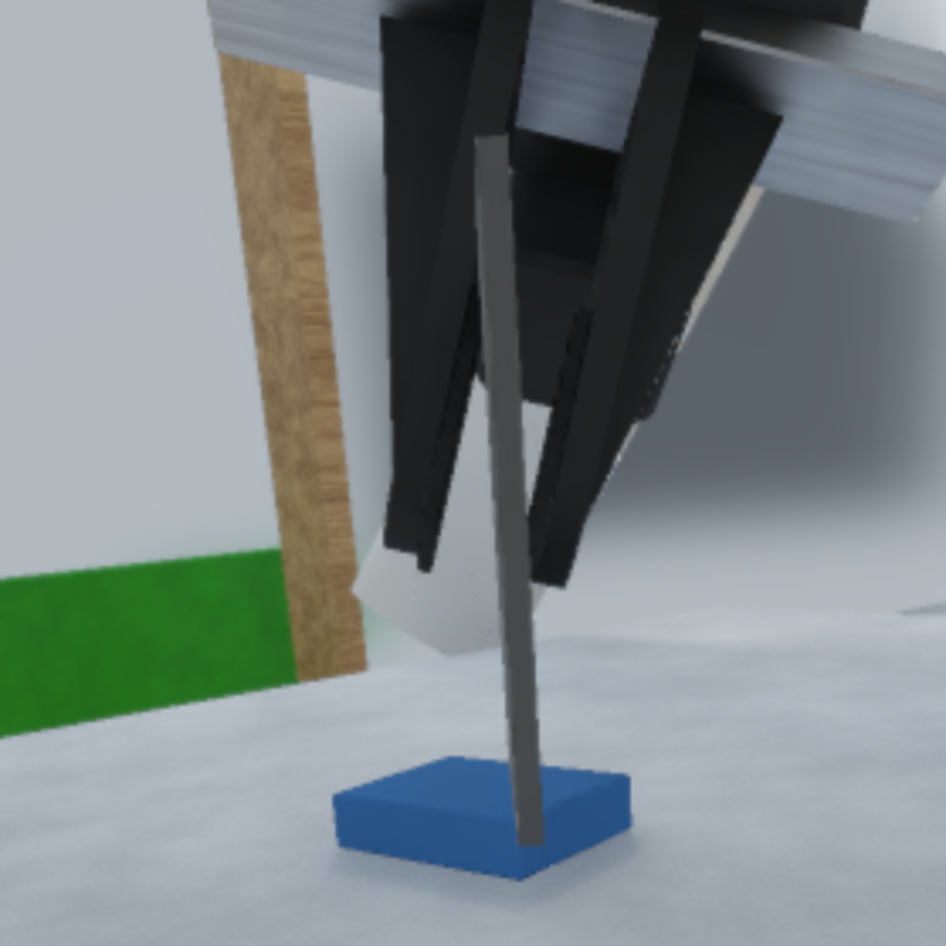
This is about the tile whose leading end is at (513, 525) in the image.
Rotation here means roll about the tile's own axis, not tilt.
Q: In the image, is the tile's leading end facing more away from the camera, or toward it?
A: toward
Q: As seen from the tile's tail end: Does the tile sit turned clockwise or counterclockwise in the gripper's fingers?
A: clockwise
